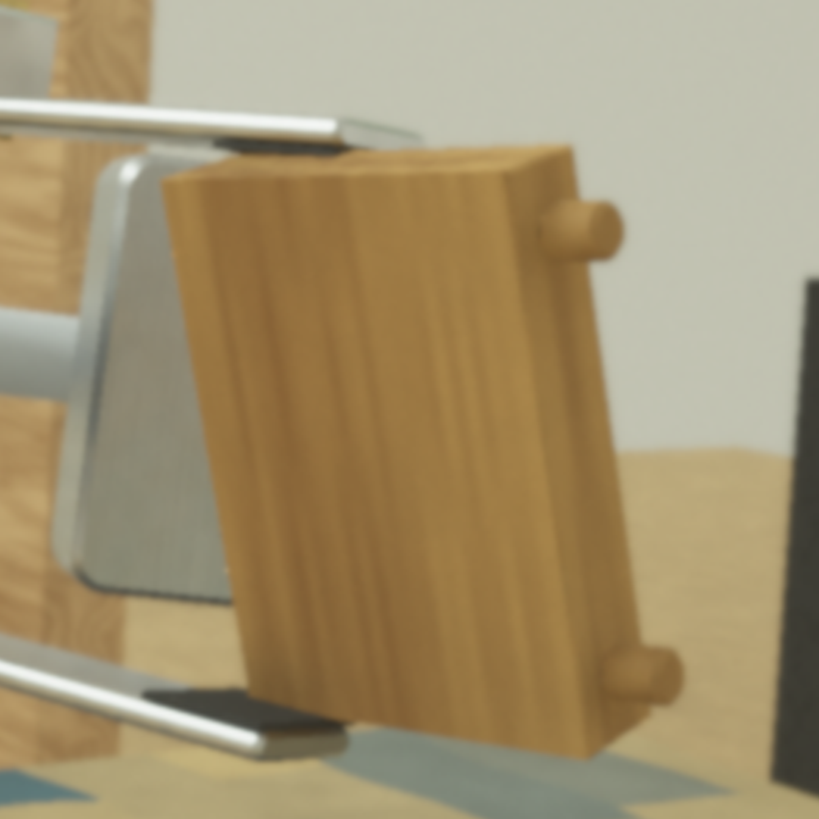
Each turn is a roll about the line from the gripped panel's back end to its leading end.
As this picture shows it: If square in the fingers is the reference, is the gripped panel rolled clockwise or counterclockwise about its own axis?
counterclockwise
